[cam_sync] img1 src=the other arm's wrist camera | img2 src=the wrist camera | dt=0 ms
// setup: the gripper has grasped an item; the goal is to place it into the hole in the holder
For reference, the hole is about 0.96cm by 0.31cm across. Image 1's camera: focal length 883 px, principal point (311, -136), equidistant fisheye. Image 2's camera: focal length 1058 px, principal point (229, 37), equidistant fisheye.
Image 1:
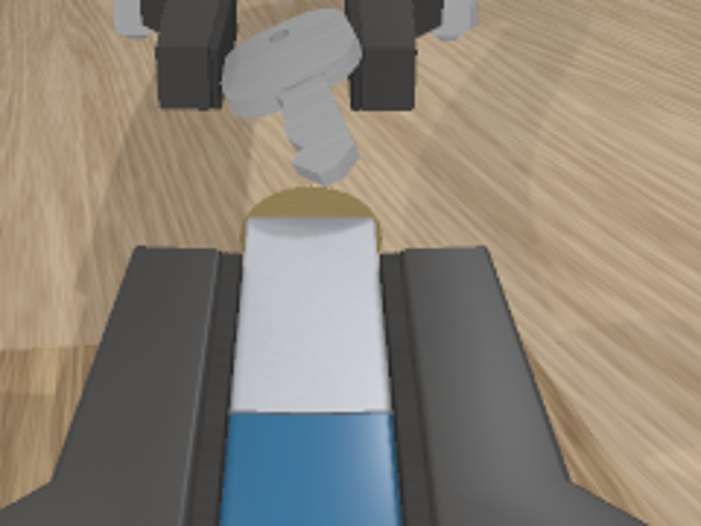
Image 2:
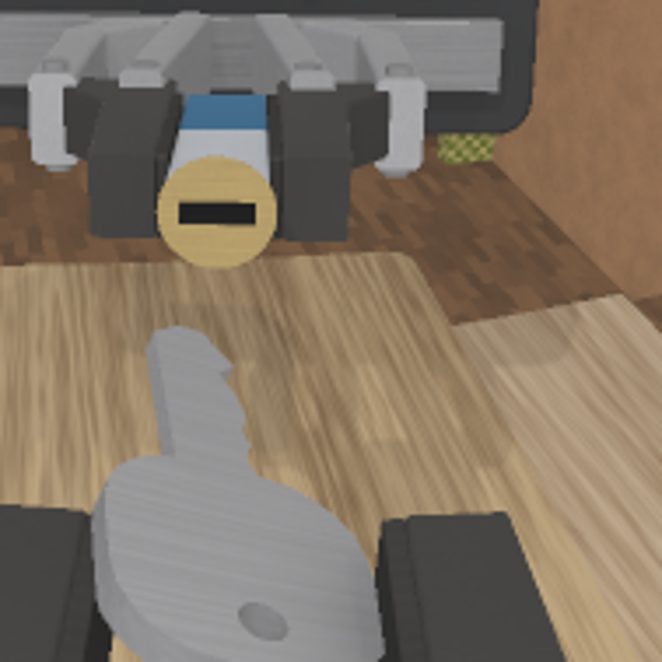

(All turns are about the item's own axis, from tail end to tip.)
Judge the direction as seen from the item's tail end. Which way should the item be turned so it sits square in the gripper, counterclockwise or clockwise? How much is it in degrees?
counterclockwise, 24°
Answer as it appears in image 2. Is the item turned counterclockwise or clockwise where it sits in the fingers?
clockwise
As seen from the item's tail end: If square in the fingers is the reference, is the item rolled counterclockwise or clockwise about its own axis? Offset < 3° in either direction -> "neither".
clockwise
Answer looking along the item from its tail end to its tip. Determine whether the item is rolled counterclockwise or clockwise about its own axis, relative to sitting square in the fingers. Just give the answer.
clockwise
